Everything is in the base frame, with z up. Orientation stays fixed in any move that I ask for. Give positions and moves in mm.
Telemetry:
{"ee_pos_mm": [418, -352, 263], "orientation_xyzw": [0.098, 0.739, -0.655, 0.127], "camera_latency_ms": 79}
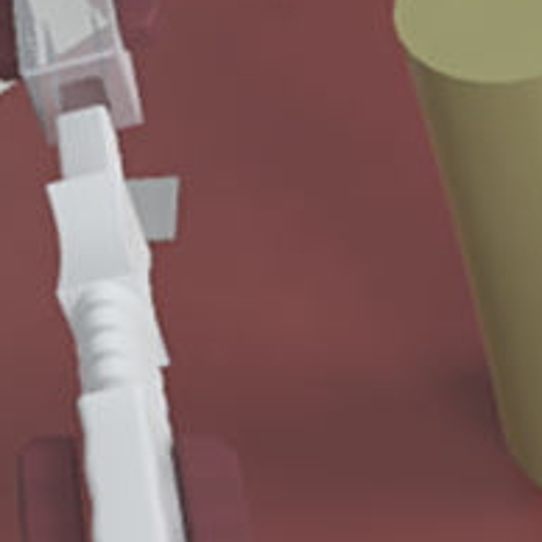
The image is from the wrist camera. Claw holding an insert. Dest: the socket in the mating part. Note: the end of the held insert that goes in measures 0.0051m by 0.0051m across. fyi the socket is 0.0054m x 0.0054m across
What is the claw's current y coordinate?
-352 mm
